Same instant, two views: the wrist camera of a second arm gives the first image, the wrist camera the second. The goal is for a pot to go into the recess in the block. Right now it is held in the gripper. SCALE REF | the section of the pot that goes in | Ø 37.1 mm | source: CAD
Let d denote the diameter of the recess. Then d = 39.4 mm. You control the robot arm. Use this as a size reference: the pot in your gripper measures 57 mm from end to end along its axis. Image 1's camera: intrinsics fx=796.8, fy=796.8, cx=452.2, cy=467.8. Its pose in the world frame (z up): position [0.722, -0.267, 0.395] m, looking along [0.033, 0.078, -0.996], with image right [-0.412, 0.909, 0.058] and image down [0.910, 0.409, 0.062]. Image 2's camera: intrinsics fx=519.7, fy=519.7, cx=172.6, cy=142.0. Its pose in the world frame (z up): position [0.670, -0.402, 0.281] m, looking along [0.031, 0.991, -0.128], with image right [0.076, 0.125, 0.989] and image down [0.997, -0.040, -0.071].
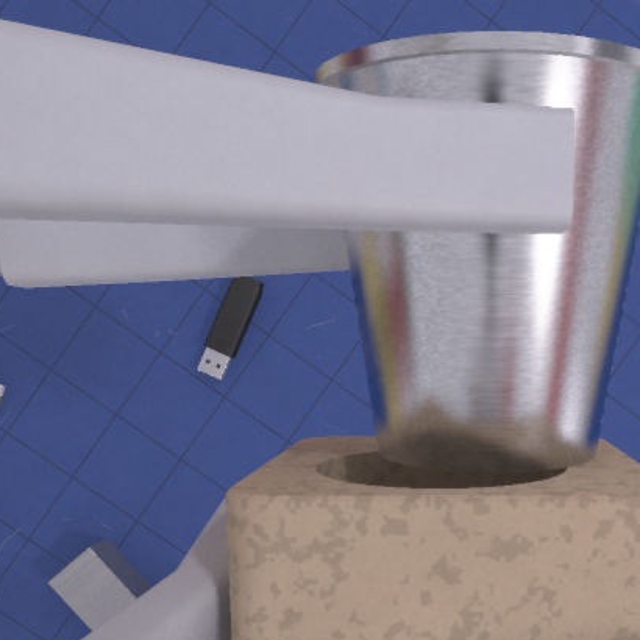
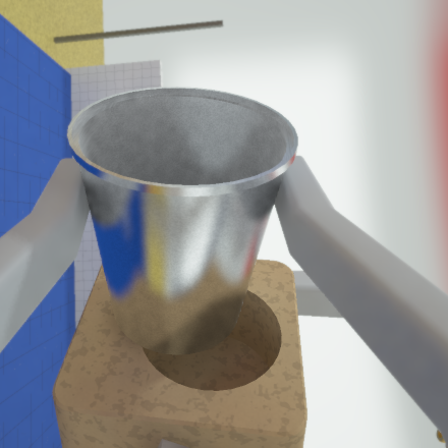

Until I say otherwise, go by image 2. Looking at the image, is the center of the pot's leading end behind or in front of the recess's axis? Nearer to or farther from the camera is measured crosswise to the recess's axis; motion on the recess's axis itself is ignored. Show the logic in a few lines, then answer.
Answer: Image 2: tip at (176, 303), recess at (210, 329)
Image 1: tip at (486, 449), recess at (441, 465)
Let g be the gap along the axis, d the offset away from image 2's camera, and s the offset to the right in image 2
s ≈ -9.7 mm
In image 2 it looks 6.7 mm out along the axis: 0.69 g + 0.73 d + 0.03 s = 6.7
In image 1 it looks 2.6 mm out along the axis: 0.99 g + 0.02 d - 0.16 s = 2.6
Solving: g = 0.9 mm, d = 8.7 mm
So: behind
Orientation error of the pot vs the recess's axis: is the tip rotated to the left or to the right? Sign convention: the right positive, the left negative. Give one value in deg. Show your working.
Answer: Tip at (176, 303)
50 mm back along its center line: (181, 154)
If it were straight, that would be at (172, 154)
The difference has a component of 9.0 px to the right
At about 3.98 px/mm, that's 9.0 / 3.98 = 2.3 mm
Its back end leans asin(2.3 / 50) = 3° that way, so its tip points to the left
So: -3
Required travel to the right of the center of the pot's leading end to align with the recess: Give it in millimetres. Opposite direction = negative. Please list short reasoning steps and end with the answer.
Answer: Tip at (176, 303), recess at (210, 329)
Gap along the axis ≈ 1.0 mm
Pushed straight in, it lands at (176, 306)
Its miss has a component of 33.7 px to the left
Scale that way ≈ 3.48 px/mm
Offset = 33.7 / 3.48 = 9.7 mm
So: +9.7
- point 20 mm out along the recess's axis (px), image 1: (441, 337)
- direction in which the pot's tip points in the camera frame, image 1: [-0.01, 0.98, 0.21]
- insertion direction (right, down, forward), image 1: [0.00, 0.99, 0.16]
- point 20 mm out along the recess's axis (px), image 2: (211, 273)
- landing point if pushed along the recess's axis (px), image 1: (486, 455)
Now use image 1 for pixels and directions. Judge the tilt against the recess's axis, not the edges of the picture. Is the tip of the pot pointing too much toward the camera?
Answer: No
